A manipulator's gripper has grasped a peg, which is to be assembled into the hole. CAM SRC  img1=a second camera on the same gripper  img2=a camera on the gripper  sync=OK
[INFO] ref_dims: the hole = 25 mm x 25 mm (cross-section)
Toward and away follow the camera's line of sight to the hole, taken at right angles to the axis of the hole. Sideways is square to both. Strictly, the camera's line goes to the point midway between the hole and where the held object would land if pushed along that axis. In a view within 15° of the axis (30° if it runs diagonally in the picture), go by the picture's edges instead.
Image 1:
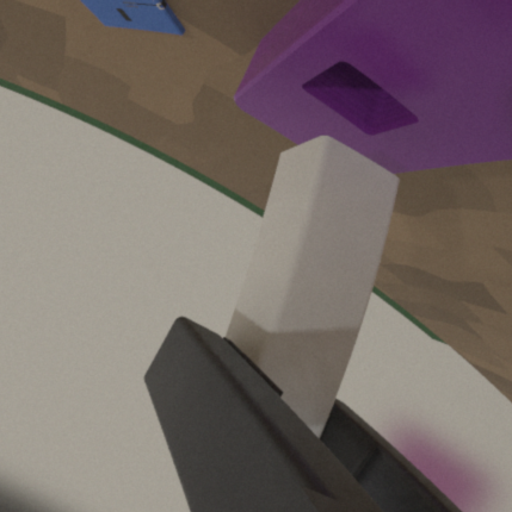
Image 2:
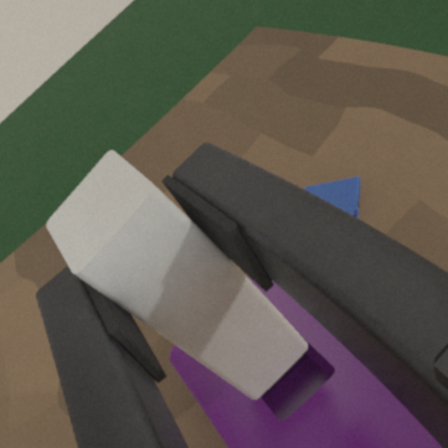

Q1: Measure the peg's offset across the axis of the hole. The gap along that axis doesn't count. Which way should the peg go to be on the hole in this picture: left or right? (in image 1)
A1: left

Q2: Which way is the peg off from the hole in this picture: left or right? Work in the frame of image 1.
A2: right

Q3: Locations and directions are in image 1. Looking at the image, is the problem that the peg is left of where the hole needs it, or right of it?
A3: It's right of it.

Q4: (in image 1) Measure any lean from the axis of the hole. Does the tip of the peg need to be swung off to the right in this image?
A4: Yes.

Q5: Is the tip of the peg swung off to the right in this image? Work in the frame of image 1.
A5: No.

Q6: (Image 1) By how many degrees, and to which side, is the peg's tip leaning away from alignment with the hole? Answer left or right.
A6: 9 degrees, left

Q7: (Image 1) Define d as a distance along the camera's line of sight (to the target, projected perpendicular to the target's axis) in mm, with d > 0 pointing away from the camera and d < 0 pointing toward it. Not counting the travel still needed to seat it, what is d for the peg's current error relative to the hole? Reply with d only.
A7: 4.3

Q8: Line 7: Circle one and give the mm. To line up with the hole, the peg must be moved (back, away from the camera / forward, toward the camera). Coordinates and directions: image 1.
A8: Forward, toward the camera, 4.3 mm

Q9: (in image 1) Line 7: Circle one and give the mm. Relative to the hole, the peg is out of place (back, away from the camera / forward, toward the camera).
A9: Back, away from the camera, 4.3 mm

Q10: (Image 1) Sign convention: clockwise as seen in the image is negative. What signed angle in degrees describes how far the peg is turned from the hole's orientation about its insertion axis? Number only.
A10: -3

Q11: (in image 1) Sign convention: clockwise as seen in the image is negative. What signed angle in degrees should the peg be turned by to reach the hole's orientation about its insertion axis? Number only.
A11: 3
